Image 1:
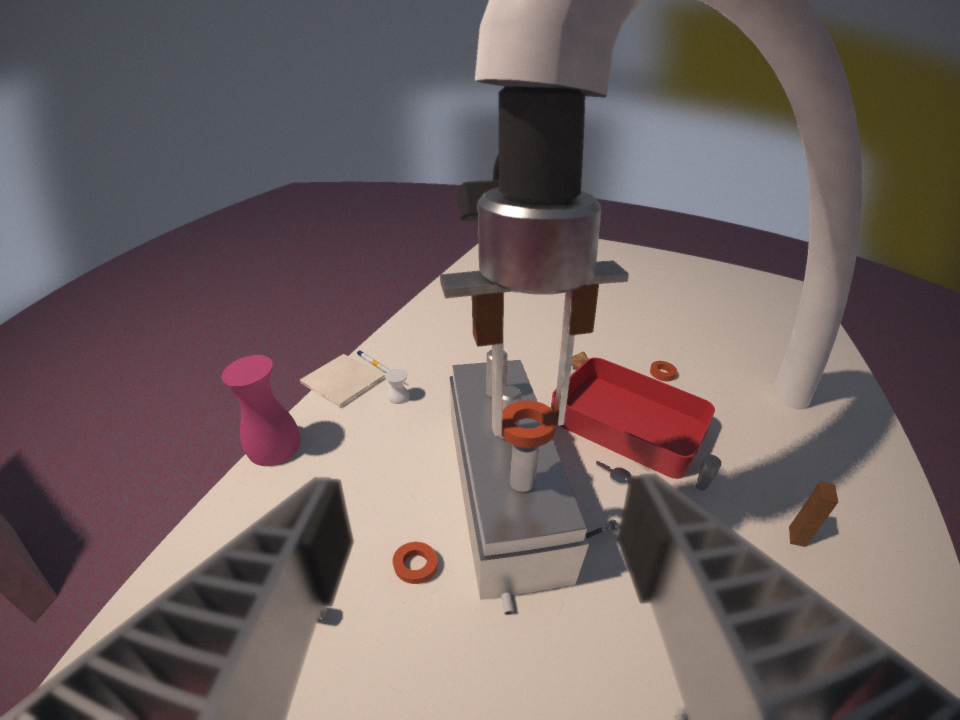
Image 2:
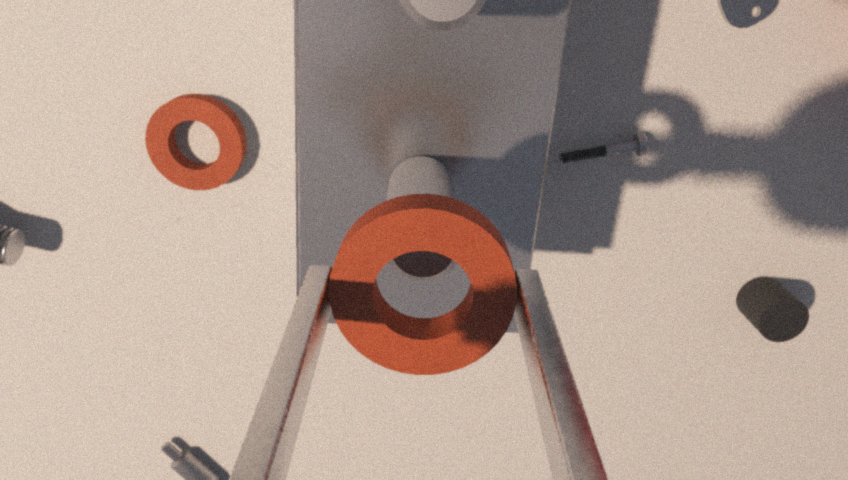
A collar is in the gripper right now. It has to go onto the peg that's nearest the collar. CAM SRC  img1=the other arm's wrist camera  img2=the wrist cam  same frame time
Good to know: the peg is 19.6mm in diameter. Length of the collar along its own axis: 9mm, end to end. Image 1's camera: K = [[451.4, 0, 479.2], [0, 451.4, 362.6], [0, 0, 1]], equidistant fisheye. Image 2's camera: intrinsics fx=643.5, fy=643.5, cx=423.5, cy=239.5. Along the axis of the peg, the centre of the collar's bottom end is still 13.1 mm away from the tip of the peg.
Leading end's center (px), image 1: (527, 428)
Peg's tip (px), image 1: (526, 440)
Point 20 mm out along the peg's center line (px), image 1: (528, 419)
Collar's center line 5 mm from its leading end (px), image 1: (528, 423)
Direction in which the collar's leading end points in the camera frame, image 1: [0.04, 0.83, 0.56]
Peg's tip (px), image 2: (423, 248)
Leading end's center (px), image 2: (423, 276)
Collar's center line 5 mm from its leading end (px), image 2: (423, 287)
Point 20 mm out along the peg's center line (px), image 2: (424, 287)
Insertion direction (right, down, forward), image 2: [-0.02, -0.40, 0.92]
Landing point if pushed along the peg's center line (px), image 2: (422, 252)
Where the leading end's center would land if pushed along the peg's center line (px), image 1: (526, 441)
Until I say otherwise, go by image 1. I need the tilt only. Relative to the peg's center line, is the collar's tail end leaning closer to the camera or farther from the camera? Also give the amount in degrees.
0.6 degrees closer
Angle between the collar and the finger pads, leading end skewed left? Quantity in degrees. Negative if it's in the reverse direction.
-1.0
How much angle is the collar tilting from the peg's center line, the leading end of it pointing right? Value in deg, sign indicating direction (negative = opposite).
2.2
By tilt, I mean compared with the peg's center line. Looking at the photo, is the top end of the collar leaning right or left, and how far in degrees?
Left, 2.2°
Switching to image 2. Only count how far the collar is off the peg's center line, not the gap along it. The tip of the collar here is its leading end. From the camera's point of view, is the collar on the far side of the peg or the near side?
The far side
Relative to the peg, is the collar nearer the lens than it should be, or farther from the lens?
Farther
